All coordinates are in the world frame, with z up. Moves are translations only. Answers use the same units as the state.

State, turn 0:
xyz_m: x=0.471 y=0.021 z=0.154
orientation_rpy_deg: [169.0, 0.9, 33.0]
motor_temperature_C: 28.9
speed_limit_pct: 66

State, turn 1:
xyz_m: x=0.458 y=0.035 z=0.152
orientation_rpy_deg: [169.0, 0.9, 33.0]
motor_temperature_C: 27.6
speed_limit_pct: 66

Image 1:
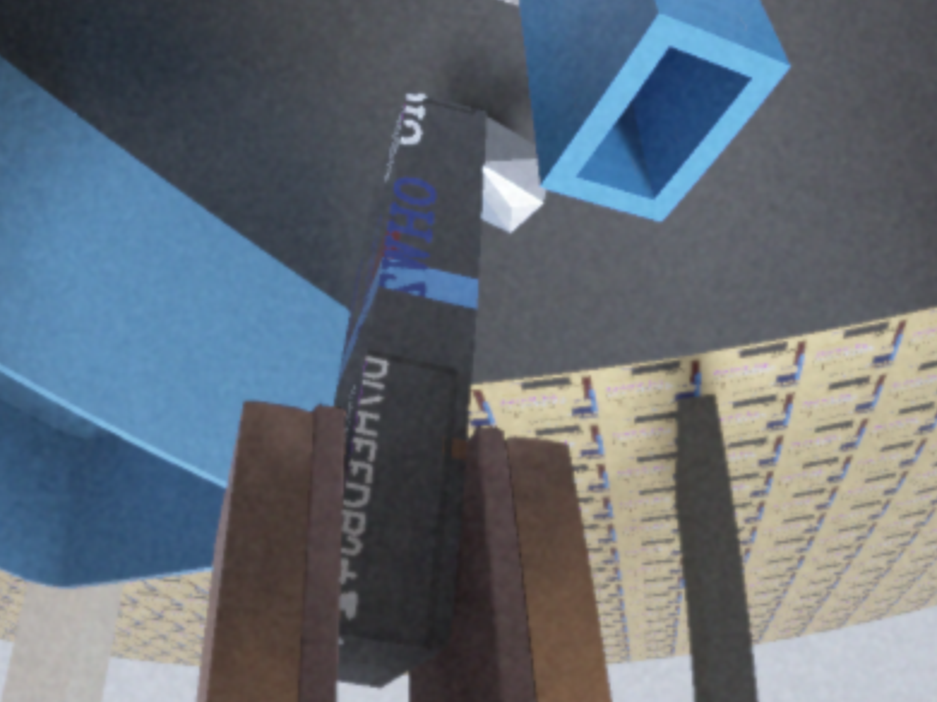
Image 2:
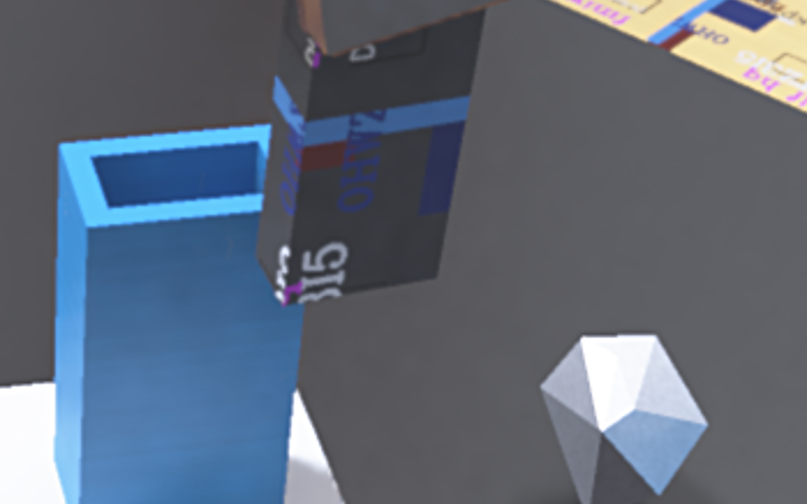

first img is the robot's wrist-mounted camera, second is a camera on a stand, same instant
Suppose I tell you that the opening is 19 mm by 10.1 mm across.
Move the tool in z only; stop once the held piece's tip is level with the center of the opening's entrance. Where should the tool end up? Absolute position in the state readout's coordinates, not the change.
x=0.458 y=0.035 z=0.151
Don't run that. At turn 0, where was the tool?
x=0.471 y=0.021 z=0.154
